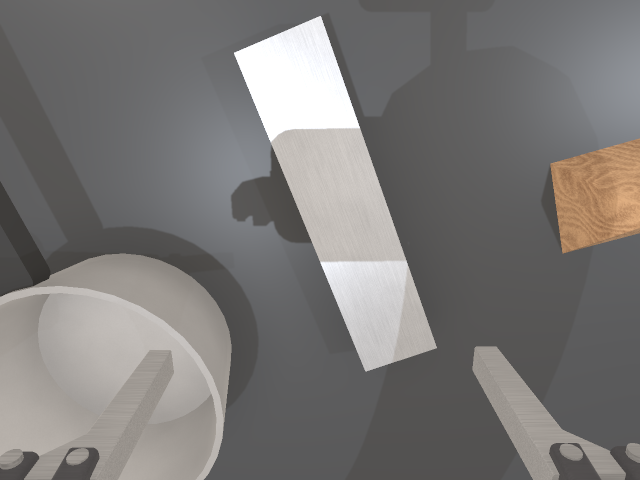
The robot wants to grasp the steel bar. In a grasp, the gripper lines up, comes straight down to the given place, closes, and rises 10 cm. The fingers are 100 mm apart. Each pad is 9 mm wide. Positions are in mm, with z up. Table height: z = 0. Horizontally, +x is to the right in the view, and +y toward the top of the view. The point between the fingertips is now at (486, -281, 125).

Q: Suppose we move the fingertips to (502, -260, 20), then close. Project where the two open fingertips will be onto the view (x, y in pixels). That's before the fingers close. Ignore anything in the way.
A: (258, 217) and (443, 215)

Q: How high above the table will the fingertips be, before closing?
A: 20 mm

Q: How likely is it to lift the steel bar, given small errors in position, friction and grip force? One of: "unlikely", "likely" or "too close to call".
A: too close to call

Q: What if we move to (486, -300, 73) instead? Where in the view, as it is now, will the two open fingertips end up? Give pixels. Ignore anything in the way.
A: (212, 334) and (432, 332)

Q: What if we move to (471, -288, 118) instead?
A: (137, 366) and (421, 363)

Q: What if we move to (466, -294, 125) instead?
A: (119, 396) and (412, 393)

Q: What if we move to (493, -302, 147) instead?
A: (179, 465) and (513, 462)
